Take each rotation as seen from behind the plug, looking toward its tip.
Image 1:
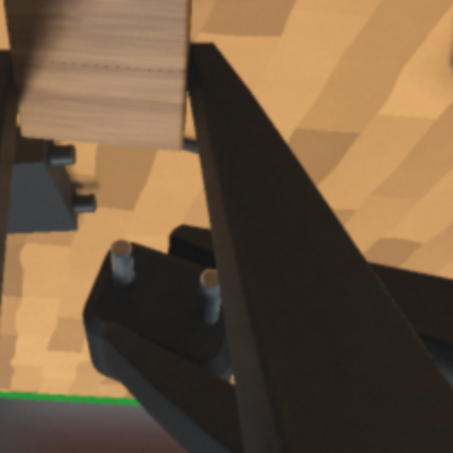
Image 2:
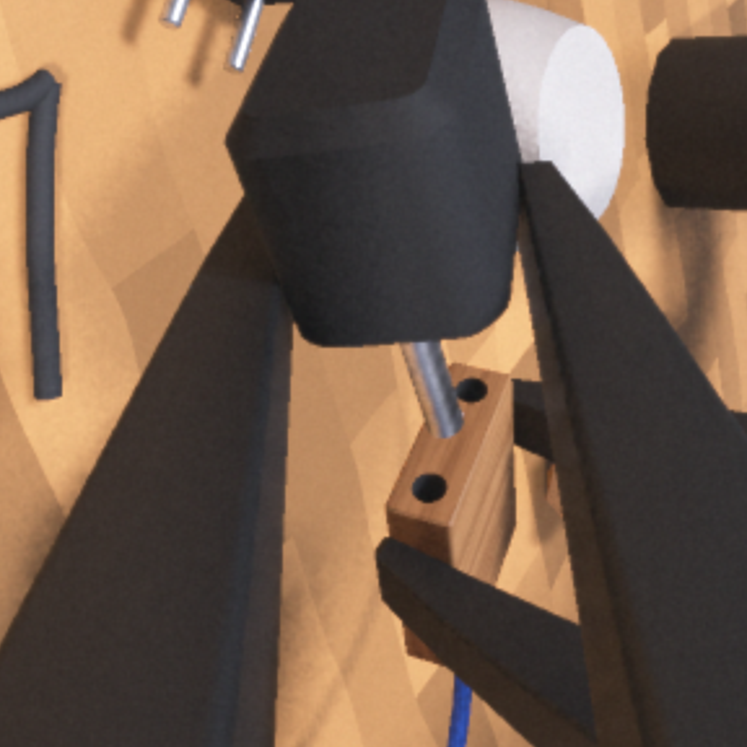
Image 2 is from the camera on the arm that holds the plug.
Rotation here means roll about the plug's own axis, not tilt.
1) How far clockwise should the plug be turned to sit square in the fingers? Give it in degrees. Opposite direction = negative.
-10
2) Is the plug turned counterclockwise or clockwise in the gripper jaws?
clockwise
